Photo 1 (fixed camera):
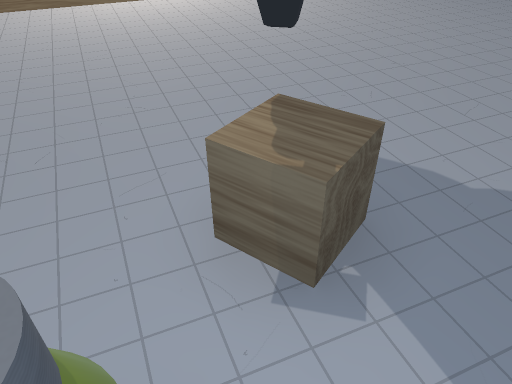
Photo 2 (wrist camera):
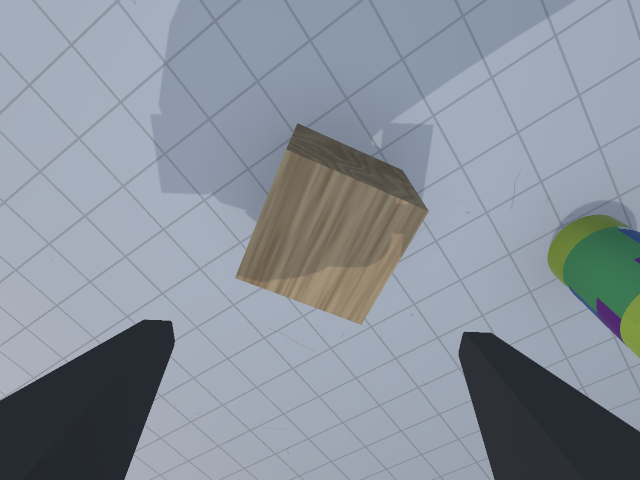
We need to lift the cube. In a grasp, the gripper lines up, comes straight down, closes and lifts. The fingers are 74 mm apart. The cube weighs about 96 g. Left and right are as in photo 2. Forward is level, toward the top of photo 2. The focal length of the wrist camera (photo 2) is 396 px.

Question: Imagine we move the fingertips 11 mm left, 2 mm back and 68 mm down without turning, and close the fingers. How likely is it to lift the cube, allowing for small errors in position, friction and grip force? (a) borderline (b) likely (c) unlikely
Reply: c

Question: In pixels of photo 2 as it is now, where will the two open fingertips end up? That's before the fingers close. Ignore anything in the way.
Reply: [206, 230] and [384, 236]

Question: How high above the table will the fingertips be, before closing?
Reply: 36 mm
